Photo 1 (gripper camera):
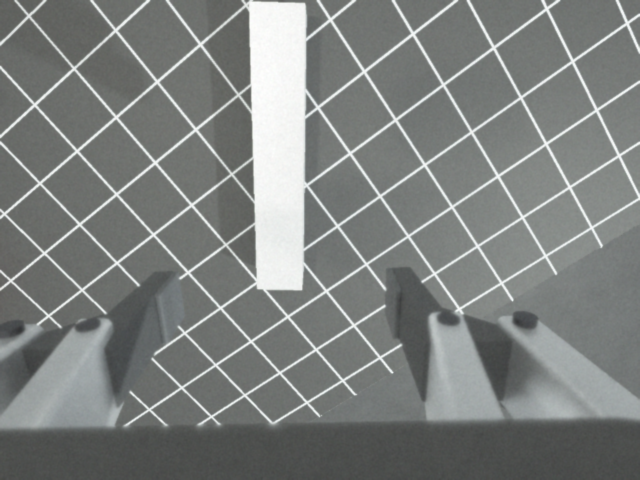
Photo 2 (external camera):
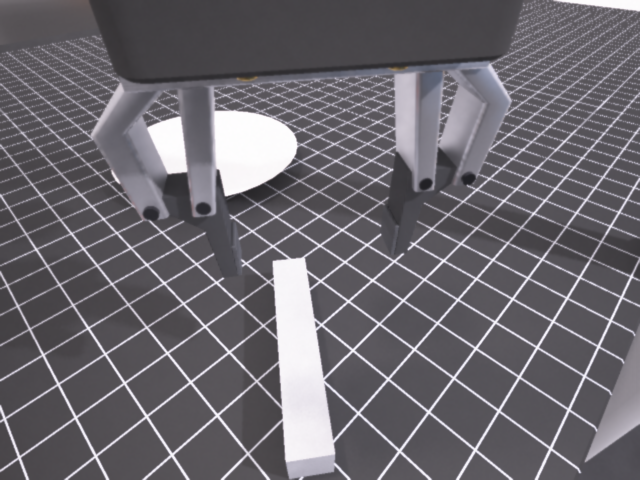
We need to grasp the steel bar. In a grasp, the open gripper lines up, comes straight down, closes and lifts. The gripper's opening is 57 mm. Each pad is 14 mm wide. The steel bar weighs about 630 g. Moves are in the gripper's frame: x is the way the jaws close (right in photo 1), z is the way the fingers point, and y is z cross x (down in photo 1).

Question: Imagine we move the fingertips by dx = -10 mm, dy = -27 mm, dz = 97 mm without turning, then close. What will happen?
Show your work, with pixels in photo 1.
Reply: Open fingertips: (216, 153) and (335, 151)
Their height above the table: 21 mm
Way in: clear.
The fingers overlap it by 5 mm from their tips.
Width at the pads: 23 mm
Once gripped, the pads press on it head-on.
Weight: about 630 g
Center of mass: (280, 158), 4 mm horizontally from the middle of where it's gripped
The pads can hold that.
Answer: It's held firmly, and lifts cleanly.

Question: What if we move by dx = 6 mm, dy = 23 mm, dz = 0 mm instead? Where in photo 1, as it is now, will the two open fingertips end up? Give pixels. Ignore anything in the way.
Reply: (211, 363) and (403, 360)

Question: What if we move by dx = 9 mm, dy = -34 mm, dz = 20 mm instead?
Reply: (217, 160) and (406, 157)

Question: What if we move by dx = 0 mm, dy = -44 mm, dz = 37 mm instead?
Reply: (200, 123) and (372, 120)

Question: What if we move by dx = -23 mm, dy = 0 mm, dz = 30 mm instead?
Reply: (141, 257) and (305, 254)

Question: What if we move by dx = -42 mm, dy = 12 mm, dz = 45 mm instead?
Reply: (114, 272) and (259, 270)

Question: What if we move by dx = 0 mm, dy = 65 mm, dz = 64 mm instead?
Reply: (240, 356) and (359, 354)

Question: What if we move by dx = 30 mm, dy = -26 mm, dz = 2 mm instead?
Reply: (285, 200) and (499, 196)
